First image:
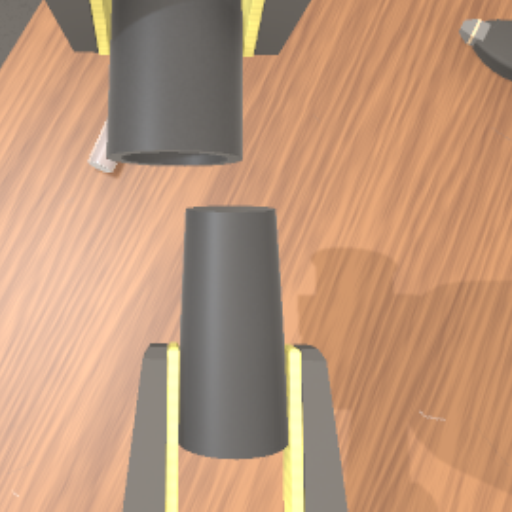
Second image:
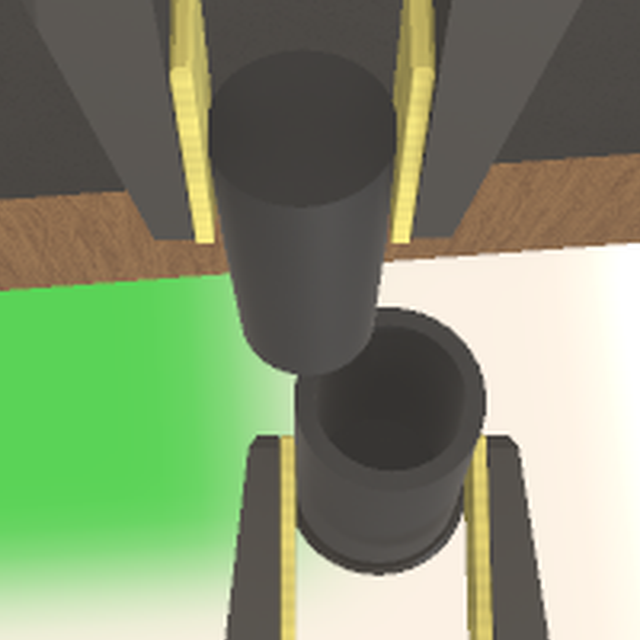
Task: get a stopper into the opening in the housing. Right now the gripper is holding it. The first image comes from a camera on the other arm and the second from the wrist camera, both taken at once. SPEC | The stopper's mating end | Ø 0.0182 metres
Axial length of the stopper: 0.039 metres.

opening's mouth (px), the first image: [174, 158]
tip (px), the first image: [230, 208]
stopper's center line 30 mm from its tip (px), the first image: [232, 384]
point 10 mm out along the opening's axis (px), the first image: [173, 217]
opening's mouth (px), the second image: [390, 396]
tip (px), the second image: [307, 315]
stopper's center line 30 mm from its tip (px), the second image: [303, 177]
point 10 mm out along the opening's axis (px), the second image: [394, 370]
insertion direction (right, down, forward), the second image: [0.01, 0.43, 0.90]
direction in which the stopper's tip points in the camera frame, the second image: [0.03, 0.54, 0.84]
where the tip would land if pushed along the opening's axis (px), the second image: [307, 338]
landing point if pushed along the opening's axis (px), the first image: [230, 164]
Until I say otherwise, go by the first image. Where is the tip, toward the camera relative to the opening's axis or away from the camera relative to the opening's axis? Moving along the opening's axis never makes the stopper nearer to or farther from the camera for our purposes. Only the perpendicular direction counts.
away
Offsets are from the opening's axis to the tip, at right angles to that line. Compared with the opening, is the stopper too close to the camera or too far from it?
Too far
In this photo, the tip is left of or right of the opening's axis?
right
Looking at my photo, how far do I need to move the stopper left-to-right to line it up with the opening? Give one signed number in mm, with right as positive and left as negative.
-9.9 mm
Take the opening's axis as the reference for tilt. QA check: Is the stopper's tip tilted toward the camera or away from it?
The tip is tilted 8° toward the camera.
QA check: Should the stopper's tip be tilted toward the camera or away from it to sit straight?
The tip should be tilted 8° away from the camera.
